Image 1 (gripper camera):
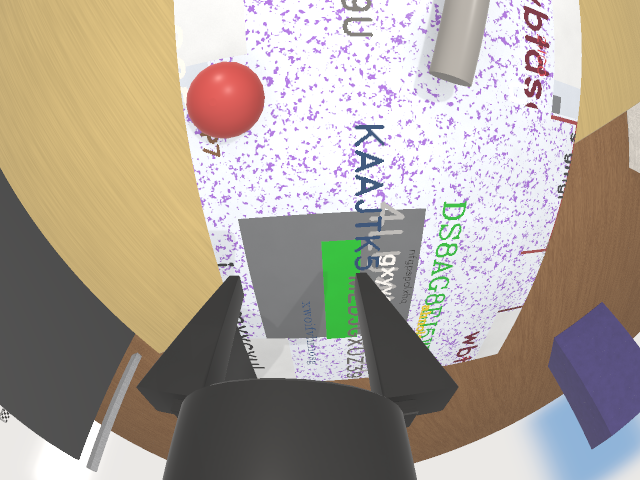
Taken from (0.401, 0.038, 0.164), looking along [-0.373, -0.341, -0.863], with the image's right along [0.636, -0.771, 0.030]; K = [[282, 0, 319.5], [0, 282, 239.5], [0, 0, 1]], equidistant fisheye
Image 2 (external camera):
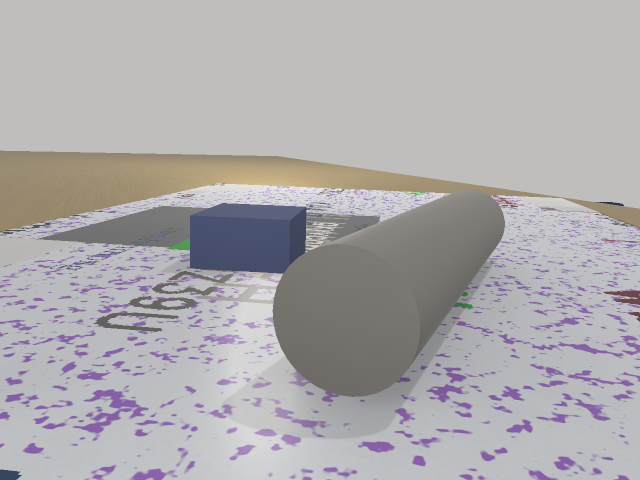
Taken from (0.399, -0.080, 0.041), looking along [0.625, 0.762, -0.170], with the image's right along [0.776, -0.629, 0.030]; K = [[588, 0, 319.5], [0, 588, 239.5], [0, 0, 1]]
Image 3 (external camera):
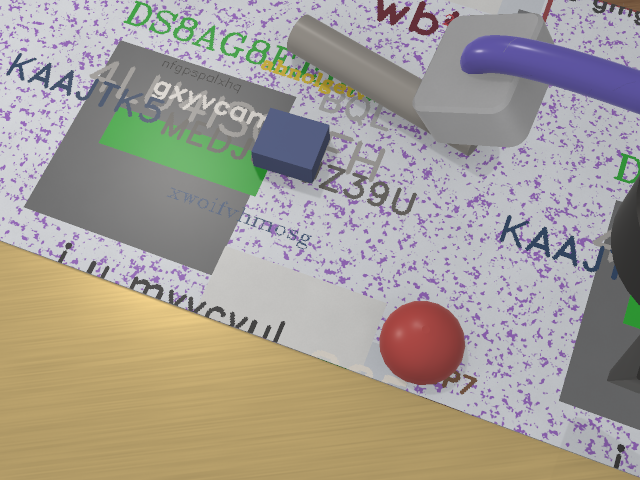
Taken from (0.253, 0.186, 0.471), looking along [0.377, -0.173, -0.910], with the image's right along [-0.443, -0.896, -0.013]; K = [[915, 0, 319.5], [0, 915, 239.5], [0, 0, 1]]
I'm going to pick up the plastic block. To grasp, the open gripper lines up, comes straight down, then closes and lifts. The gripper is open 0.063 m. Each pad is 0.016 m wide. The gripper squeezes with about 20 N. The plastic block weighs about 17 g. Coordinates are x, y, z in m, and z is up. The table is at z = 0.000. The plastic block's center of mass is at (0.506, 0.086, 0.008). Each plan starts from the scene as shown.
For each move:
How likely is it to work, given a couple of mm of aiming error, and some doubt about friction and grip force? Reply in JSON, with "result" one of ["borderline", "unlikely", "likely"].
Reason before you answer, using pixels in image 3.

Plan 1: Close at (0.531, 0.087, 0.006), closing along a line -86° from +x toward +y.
Open fingertips: (224, 138) and (317, 93)
Their height above the table: 0.006 m
Way in: clear.
The fingers overlap it by 0.011 m from their tips.
They meet a corner or a slope.
That's too steep for friction to hold.
Answer: {"result": "unlikely"}

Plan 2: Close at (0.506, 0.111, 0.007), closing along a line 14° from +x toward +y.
Open fingertips: (218, 128) and (285, 200)
Their height above the table: 0.007 m
Way in: clear.
The fingers overlap it by 0.010 m from their tips.
They meet a corner or a slope.
That's too steep for friction to hold.
Answer: {"result": "unlikely"}

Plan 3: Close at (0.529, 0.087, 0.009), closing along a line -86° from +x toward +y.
Open fingertips: (225, 139) and (318, 93)
Their height above the table: 0.009 m
Way in: clear.
The fingers overlap it by 0.008 m from their tips.
They meet a corner or a slope.
That's too steep for friction to hold.
Answer: {"result": "unlikely"}

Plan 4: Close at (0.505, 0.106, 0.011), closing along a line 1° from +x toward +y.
Open fingertips: (237, 116) and (284, 201)
Their height above the table: 0.011 m
Way in: clear.
The fingers overlap it by 0.005 m from their tips.
They meet a corner or a slope.
That's too steep for friction to hold.
Answer: {"result": "unlikely"}

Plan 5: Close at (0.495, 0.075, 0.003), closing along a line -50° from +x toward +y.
Open fingertips: (295, 202) and (338, 115)
Their height above the table: 0.003 m
Way in: clear.
The fingers overlap it by 0.014 m from their tips.
Width at the pads: 0.031 m
Once gripped, the pads press on it head-on.
Weight: about 17 g
Center of mass: (291, 145), 0.015 m horizontally from the middle of where it's gripped
The pads can hold that.
Answer: {"result": "likely"}

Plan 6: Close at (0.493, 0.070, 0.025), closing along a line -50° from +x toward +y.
Open fingertips: (303, 182) and (347, 93)
Their height above the table: 0.025 m
Way in: clear.
Between the pads: nothing. They close 0.009 m short of it.
Answer: {"result": "unlikely"}
